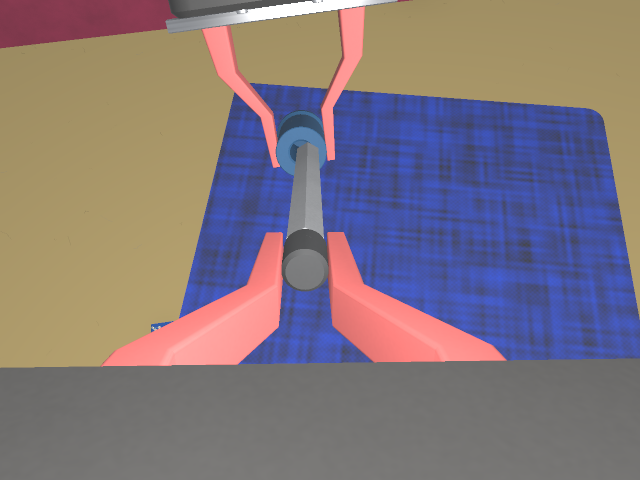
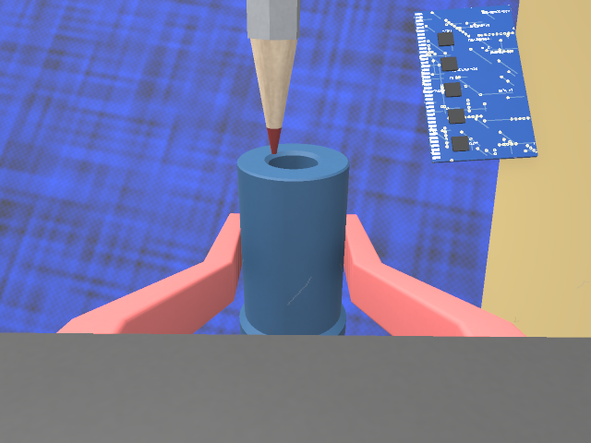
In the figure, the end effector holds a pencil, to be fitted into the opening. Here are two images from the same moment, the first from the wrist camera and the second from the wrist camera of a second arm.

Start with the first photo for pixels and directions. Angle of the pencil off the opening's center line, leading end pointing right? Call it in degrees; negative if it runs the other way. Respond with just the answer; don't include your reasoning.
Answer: 1

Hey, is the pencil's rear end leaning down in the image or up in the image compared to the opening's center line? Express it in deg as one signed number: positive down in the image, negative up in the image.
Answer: 0

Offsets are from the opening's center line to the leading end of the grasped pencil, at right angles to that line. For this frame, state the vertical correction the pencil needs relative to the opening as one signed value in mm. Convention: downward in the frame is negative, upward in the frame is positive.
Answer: -5.0 mm

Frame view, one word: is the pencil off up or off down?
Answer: up
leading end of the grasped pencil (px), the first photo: (308, 143)
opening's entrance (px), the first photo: (301, 152)
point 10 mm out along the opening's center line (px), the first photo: (301, 157)
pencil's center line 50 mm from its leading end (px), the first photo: (307, 169)
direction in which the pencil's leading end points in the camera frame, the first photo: [-0.02, -0.38, 0.93]
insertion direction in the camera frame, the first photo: [-0.03, -0.38, 0.93]
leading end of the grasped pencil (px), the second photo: (274, 153)
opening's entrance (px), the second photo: (293, 159)
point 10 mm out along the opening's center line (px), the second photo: (293, 115)
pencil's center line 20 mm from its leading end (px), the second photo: (274, 55)
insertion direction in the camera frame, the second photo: [0.00, 0.90, 0.44]
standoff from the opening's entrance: 2.8 mm
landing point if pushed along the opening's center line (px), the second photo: (274, 166)
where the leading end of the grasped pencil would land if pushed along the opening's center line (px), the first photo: (308, 142)

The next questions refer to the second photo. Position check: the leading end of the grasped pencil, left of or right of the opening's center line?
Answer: left

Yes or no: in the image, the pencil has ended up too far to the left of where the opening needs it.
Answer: Yes
